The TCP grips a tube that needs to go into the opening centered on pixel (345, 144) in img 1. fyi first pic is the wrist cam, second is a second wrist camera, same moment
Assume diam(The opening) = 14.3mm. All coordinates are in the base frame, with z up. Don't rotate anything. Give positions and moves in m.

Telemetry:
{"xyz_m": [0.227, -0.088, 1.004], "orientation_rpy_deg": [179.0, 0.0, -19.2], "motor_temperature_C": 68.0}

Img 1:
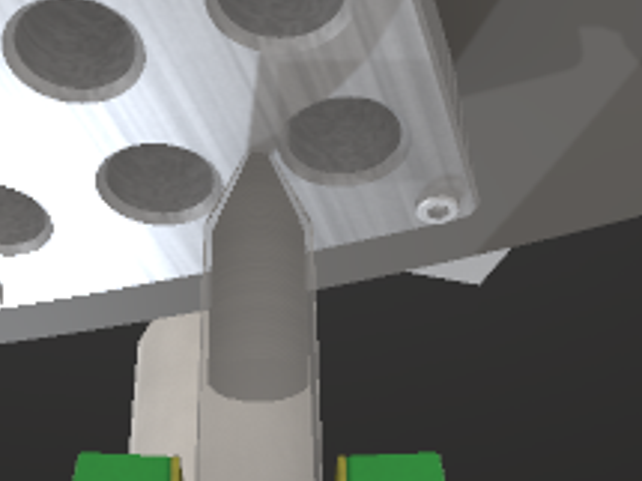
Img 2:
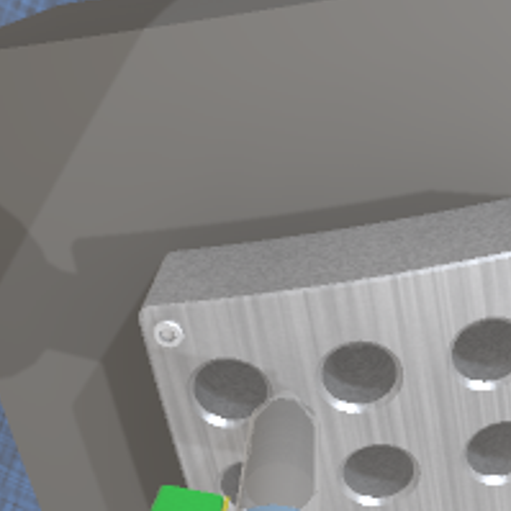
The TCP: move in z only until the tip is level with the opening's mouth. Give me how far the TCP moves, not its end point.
[0.000, 0.000, 0.000]
